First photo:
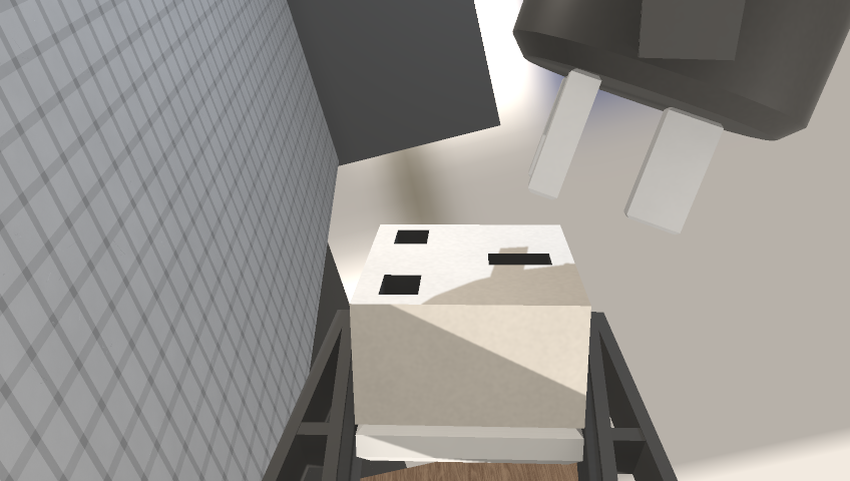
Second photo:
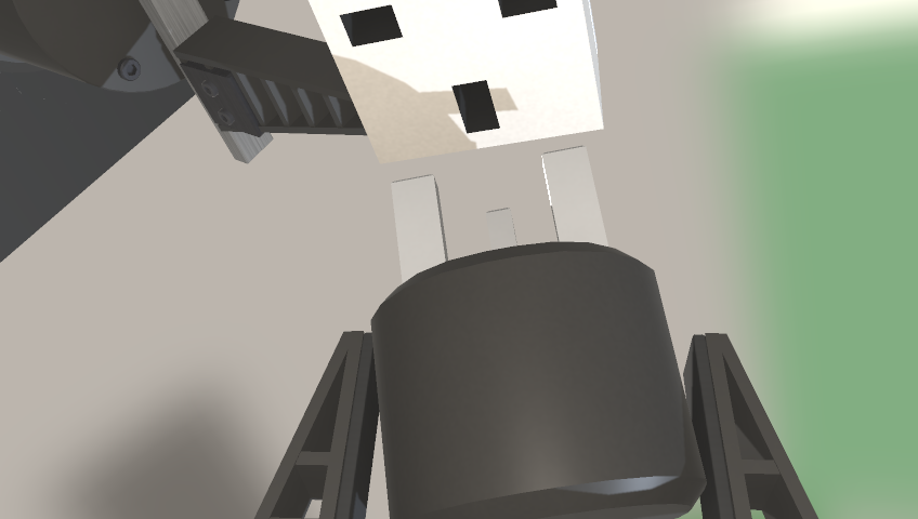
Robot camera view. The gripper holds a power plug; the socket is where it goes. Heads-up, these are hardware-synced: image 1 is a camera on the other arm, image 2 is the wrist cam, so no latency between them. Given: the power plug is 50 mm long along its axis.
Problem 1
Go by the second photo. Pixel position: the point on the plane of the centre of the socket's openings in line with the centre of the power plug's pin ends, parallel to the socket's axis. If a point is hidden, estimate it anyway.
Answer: (496, 163)
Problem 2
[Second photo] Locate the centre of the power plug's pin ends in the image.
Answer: (495, 198)
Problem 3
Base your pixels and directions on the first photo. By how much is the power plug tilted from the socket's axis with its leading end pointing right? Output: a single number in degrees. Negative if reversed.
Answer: -19
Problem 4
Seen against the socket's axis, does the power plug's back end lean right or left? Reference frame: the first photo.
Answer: Right
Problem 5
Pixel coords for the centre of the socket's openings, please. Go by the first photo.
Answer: (469, 258)
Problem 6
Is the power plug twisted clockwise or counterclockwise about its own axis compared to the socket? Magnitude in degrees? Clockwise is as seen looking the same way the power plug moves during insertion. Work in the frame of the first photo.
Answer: Clockwise, 6°
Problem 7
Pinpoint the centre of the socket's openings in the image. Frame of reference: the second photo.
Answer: (464, 67)
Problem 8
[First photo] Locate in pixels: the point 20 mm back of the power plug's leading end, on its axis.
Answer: (652, 76)
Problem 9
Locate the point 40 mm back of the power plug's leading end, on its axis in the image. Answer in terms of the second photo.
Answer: (539, 454)
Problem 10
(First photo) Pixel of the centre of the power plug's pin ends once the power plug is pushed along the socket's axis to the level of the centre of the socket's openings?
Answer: (598, 258)
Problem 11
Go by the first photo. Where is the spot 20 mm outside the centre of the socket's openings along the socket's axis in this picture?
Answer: (470, 126)
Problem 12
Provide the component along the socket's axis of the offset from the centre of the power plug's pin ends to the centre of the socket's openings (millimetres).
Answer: 7.9 mm
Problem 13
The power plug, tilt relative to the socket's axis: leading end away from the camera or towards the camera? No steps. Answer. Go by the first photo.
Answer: Towards
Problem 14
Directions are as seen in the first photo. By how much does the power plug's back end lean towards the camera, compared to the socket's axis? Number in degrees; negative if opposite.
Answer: -8
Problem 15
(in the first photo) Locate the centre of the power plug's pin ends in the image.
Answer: (601, 207)
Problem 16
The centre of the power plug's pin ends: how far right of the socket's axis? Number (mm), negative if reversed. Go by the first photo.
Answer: 19.2
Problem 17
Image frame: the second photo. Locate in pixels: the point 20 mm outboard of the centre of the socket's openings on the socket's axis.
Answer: (455, 160)
